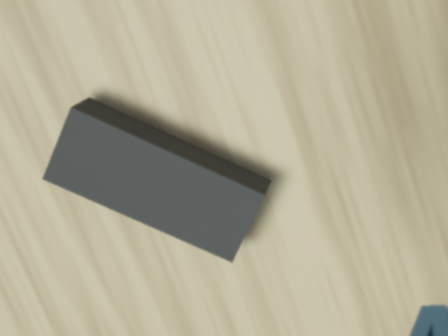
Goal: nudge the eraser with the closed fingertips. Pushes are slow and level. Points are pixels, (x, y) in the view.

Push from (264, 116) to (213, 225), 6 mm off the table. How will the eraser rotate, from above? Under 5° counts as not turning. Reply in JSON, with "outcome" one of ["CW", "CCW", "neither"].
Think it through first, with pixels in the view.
In the view, it goes mostly down.
The center of mass is at (160, 179).
The push's line passes right of the center of mass.
Pushing down, right of the center of mass, turns it clockwise.
Answer: {"outcome": "CW"}
